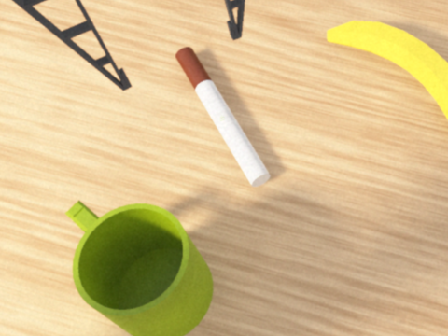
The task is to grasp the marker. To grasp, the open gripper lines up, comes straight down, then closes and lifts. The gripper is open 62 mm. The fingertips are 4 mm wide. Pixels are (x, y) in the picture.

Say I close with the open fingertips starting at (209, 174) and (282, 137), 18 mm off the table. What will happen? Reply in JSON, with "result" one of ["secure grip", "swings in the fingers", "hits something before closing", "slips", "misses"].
{"result": "misses"}
